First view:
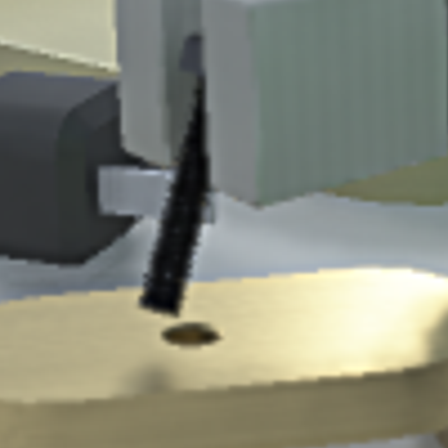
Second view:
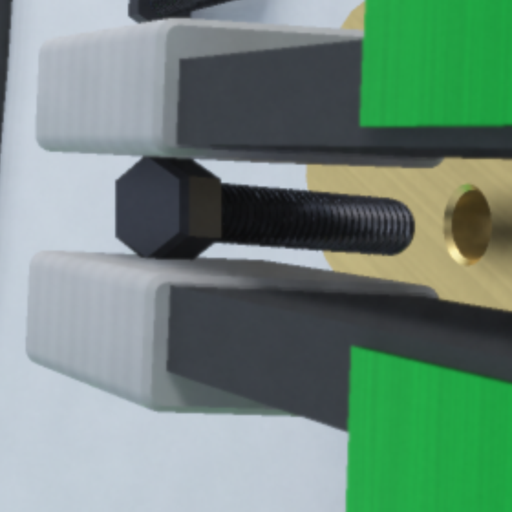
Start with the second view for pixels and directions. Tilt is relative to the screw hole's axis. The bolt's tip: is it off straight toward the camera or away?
Away, by 21°.
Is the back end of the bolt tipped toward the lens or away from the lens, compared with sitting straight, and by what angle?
Toward the lens, 21°
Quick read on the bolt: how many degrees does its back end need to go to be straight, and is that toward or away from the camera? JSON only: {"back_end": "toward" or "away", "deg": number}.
{"back_end": "away", "deg": 21}
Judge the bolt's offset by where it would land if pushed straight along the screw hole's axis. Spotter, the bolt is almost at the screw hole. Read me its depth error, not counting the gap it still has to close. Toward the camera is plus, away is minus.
-4.6 mm
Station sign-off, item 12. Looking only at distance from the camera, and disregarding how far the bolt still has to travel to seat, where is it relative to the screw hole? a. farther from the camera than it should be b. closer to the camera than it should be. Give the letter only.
a
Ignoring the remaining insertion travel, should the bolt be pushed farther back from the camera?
No.
